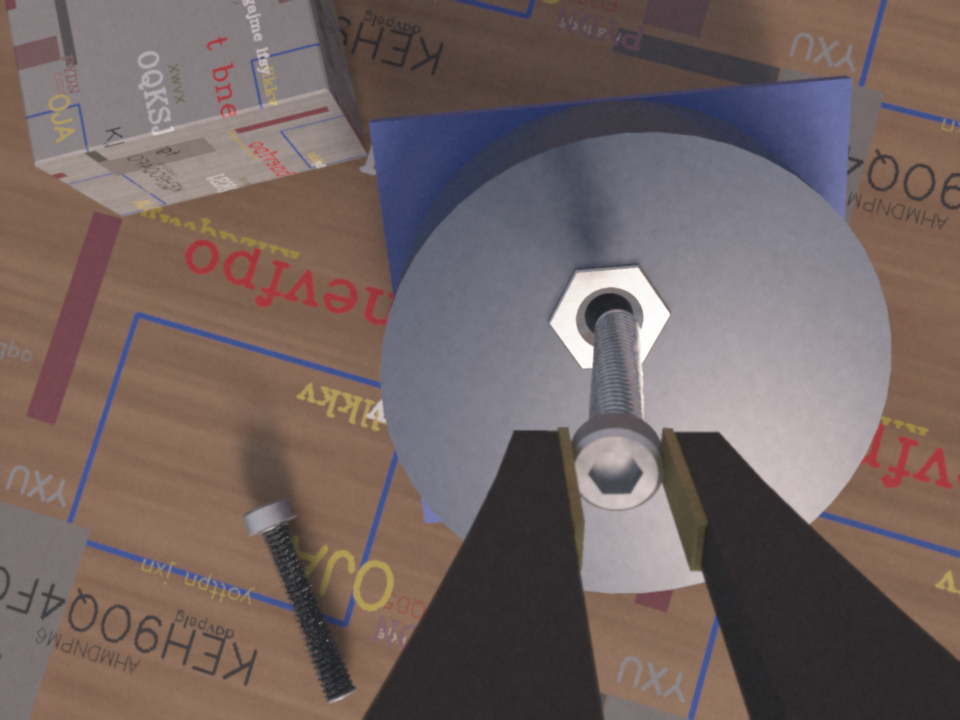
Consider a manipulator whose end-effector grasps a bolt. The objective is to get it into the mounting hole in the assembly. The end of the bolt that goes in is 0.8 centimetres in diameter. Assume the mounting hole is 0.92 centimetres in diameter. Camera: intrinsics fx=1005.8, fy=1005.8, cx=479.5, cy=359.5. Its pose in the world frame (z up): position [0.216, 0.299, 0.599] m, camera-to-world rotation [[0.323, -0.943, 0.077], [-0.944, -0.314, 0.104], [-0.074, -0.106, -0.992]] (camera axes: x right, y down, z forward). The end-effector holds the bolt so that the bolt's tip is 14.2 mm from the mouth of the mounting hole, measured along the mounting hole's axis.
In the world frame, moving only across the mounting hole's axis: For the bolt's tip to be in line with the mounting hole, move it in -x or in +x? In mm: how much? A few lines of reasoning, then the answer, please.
Move right ≈ -0.9 mm, along [0.52, -0.85, 0.09]
Move away from the camera ≈ 3.6 mm, along [-0.72, -0.49, -0.50]
x: -0.9 × 0.52 + 3.6 × -0.72 = -3.1 mm
Answer: -x, 3.1 mm
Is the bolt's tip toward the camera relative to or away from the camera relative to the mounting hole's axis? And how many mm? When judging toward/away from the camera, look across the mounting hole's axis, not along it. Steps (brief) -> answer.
Tip at (617, 329), mounting hole at (609, 319)
Gap along the axis ≈ 14.2 mm
Pushed straight in, it lands at (610, 300)
Its miss has a component of 18.0 px toward the camera
Scale that way ≈ 4.96 px/mm
Offset = 18.0 / 4.96 = 3.6 mm
Answer: toward, 3.6 mm
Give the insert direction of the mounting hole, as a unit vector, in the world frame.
[0.46, 0.20, -0.86]
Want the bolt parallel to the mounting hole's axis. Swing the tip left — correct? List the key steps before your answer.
Tip at (617, 329)
30 mm back along its center line: (616, 407)
If it were straight, that would be at (636, 407)
The difference has a component of 19.8 px left
At about 6.89 px/mm, that's 19.8 / 6.89 = 2.9 mm
Its tail end leans asin(2.9 / 30) = 6° that way, so its tip points right
Answer: yes
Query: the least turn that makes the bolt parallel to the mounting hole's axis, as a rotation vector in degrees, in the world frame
[5, 1, 3]
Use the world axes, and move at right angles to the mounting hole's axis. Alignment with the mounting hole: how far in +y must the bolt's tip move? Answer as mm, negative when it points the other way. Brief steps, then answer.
Move right ≈ -0.9 mm, along [0.52, -0.85, 0.09]
Move away from the camera ≈ 3.6 mm, along [-0.72, -0.49, -0.50]
y: -0.9 × -0.85 + 3.6 × -0.49 = -1.0 mm
Answer: -1.0
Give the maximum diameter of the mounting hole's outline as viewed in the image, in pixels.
49 px
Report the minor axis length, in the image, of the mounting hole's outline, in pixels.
45 px
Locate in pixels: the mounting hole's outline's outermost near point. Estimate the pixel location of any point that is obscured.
(604, 297)
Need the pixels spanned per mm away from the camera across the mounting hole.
4.9
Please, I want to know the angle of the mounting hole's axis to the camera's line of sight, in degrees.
22 degrees
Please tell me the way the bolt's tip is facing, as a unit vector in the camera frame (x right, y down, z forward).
[0.13, -0.41, 0.90]
